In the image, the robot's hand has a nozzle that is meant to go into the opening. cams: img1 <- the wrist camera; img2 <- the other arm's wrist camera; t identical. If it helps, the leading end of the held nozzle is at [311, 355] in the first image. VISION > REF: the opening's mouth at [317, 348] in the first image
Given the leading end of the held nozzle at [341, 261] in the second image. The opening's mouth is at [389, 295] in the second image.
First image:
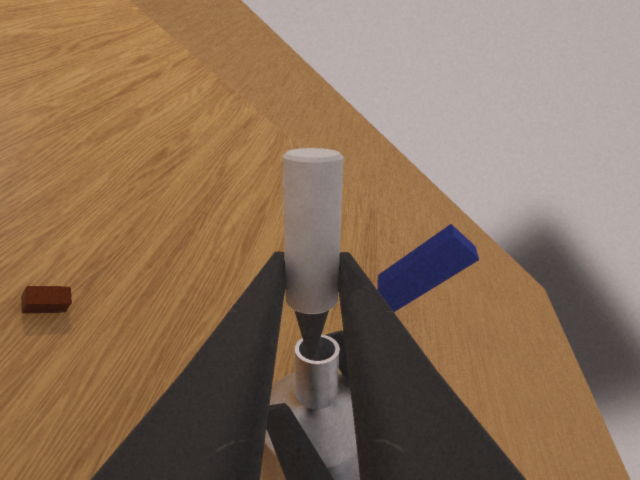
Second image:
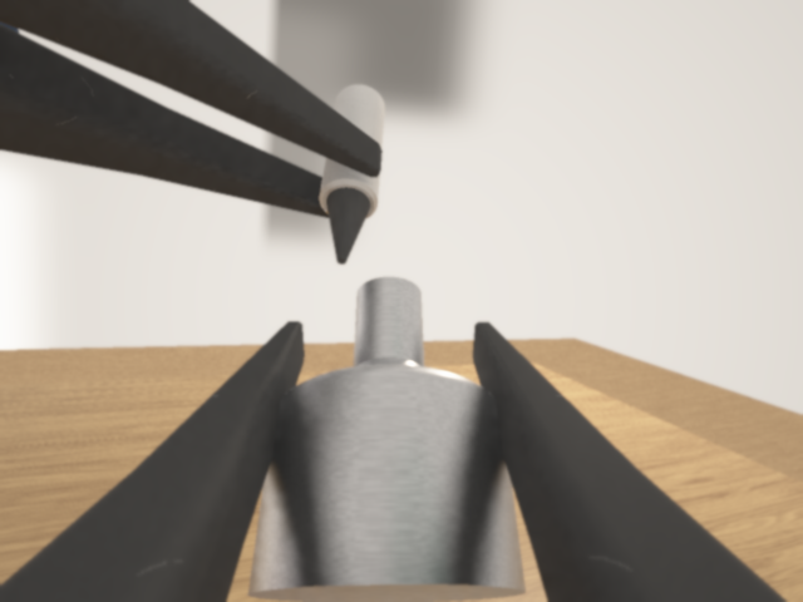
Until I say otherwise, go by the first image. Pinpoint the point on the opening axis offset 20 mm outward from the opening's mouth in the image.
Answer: [317, 300]

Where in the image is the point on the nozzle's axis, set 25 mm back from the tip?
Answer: [311, 286]

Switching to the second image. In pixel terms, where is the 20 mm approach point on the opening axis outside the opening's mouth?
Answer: [389, 234]

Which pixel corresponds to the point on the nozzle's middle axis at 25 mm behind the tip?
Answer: [350, 190]

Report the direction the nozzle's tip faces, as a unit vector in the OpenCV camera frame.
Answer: [-0.02, 0.82, -0.57]

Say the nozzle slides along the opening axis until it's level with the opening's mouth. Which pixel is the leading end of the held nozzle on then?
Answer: [339, 285]

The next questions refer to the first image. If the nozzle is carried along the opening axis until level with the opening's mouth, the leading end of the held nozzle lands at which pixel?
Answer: [311, 373]

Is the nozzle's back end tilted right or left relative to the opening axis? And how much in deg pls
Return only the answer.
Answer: 0.1° right

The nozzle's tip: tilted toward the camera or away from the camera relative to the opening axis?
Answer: toward

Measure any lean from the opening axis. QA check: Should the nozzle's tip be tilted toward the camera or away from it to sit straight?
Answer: The tip should be tilted 2.2° away from the camera.

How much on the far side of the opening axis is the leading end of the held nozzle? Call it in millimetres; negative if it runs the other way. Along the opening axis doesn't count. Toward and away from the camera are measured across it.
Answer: -12

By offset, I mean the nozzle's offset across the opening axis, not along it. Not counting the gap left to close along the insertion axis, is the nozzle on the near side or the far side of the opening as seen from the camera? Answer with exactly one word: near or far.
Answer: near

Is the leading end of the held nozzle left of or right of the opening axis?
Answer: left

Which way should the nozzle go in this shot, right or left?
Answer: It should go right.
